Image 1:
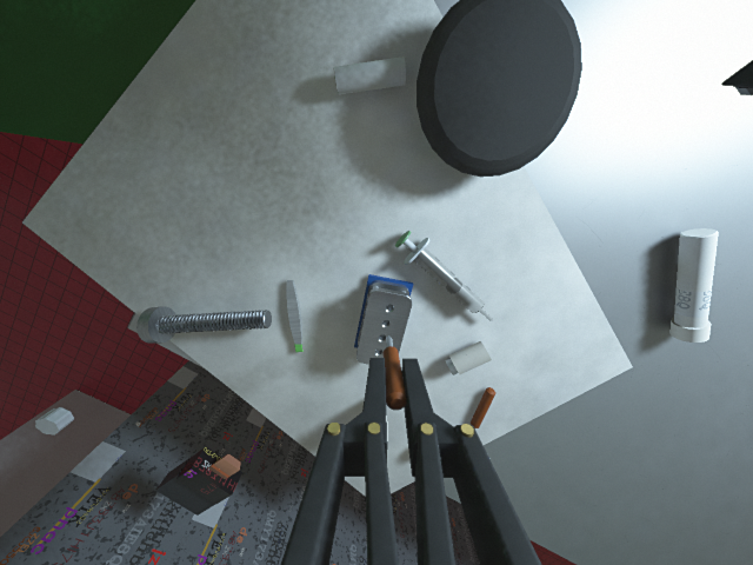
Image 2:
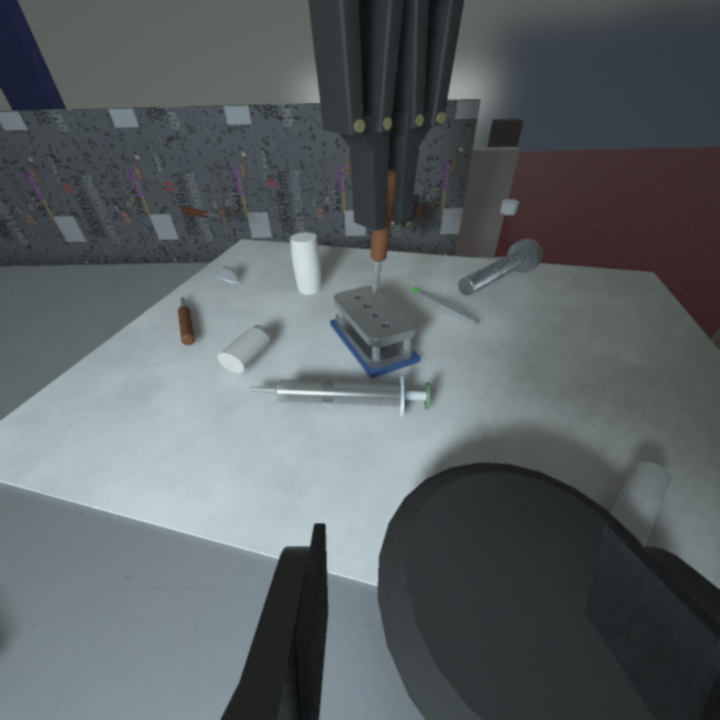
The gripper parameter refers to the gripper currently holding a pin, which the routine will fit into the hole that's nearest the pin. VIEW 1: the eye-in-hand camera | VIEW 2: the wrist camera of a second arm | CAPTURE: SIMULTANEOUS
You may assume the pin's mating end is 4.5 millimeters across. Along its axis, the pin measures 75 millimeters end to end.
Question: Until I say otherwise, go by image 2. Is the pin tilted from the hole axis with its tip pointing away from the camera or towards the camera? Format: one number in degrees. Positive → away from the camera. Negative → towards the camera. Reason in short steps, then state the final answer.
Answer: Tip at (374, 294)
50 mm back along its center line: (382, 219)
If it were straight, that would be at (374, 215)
The difference has a component of 3.0 px towards the camera
At about 0.58 px/mm, that's 3.0 / 0.58 = 5.2 mm
Its back end leans asin(5.2 / 50) = 6° that way, so its tip points away from the camera
So: +6

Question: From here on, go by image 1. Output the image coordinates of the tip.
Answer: (388, 335)

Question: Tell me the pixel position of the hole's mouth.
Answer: (386, 323)

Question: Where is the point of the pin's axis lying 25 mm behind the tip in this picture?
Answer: (390, 351)

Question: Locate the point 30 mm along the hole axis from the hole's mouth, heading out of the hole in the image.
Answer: (387, 345)

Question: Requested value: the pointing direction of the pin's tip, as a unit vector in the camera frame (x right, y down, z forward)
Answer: [0.00, -0.22, 0.98]

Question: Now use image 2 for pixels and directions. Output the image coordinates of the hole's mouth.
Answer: (376, 314)

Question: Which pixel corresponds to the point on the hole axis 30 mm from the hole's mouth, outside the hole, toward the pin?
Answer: (377, 274)

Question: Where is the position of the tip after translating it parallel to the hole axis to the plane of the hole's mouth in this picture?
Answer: (373, 314)

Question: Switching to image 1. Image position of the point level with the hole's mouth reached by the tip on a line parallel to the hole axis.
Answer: (387, 325)
